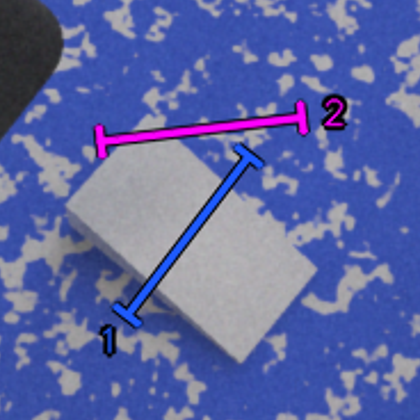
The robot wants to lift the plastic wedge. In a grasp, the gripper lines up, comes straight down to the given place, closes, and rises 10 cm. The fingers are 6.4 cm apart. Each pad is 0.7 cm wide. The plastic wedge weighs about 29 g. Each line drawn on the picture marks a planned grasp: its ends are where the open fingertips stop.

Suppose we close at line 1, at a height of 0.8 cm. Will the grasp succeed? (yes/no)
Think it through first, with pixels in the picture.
Open fingertips: (127, 315) and (248, 156)
Way in: clear.
The fingers overlap it by 0.5 cm from their tips.
Width at the pads: 3.8 cm
Once gripped, the pads press on it head-on.
Weight: about 29 g
Center of mass: (172, 224), 0.6 cm horizontally from the middle of where it's gripped
The pads can hold that.
Answer: yes
